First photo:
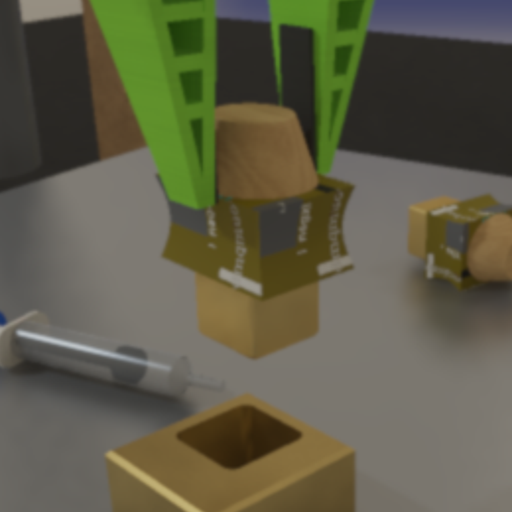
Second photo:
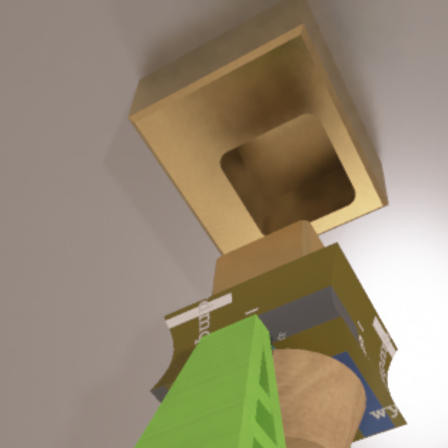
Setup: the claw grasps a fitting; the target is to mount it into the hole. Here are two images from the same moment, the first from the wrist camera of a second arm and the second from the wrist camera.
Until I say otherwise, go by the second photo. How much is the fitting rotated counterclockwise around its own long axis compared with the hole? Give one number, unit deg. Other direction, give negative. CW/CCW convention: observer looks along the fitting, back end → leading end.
1
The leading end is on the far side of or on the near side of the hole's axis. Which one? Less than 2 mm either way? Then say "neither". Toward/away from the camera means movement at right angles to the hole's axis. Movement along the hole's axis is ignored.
Far side
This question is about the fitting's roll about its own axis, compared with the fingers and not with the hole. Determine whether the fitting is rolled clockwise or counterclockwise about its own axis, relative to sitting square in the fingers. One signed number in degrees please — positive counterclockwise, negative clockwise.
0
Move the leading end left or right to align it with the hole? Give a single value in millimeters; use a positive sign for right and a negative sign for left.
1.1
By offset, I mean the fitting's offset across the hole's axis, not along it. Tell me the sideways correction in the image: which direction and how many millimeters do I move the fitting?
Right, 1.1 mm
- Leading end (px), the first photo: (258, 333)
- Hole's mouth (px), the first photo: (239, 435)
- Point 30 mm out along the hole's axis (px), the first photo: (232, 331)
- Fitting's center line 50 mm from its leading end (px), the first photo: (253, 133)
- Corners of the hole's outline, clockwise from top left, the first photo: (170, 435), (246, 402), (307, 435), (231, 472)
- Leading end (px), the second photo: (284, 275)
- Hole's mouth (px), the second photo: (288, 179)
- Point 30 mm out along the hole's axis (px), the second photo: (289, 253)
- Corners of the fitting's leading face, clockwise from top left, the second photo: (216, 257), (306, 217), (350, 291), (265, 325)
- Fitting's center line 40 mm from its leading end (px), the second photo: (281, 410)
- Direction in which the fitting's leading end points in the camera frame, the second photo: [0.01, -0.73, 0.68]
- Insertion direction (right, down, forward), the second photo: [0.00, -0.72, 0.70]
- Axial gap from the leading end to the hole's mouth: 28.9 mm
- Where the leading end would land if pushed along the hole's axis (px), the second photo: (284, 203)
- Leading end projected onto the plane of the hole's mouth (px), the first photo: (263, 433)
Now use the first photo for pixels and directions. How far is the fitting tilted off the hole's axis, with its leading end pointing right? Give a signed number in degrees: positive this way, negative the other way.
-1
